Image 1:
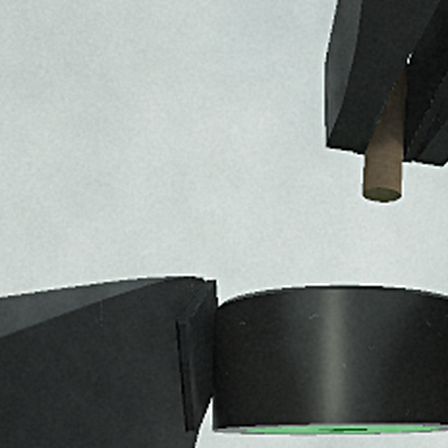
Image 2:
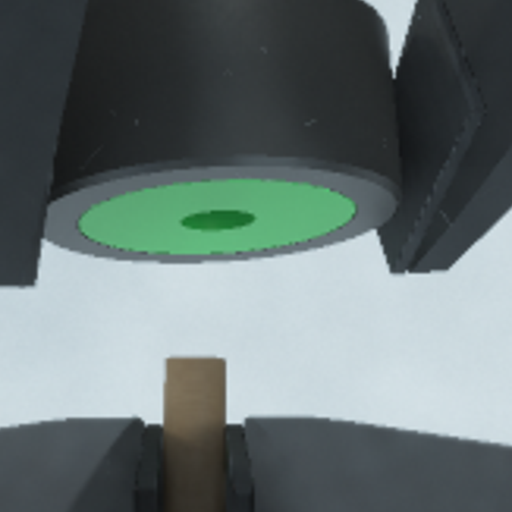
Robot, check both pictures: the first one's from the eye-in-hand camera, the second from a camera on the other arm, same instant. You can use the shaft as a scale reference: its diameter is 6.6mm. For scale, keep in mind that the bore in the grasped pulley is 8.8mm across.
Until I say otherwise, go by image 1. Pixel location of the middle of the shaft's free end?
[381, 195]
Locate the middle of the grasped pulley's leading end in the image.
[343, 310]
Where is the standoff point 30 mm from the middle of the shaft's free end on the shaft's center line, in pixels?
[372, 371]
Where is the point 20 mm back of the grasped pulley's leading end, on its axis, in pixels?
[343, 426]
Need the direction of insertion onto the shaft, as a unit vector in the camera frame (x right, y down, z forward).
[0.04, -0.97, 0.24]
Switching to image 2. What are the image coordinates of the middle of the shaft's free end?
[195, 359]
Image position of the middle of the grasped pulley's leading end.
[218, 220]
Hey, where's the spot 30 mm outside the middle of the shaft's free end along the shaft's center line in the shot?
[195, 87]
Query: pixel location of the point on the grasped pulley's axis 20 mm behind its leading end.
[205, 55]
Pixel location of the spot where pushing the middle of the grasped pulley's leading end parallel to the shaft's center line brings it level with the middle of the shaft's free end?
[218, 371]
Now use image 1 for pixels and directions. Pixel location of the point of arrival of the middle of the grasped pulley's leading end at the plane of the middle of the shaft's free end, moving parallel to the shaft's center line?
[349, 213]
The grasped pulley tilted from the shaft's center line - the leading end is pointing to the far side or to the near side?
Near side
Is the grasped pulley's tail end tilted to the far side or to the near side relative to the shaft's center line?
Far side
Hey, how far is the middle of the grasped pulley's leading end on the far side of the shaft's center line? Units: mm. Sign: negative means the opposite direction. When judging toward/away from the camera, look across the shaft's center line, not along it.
10
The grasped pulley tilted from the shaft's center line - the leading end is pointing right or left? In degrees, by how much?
Left, 4 degrees
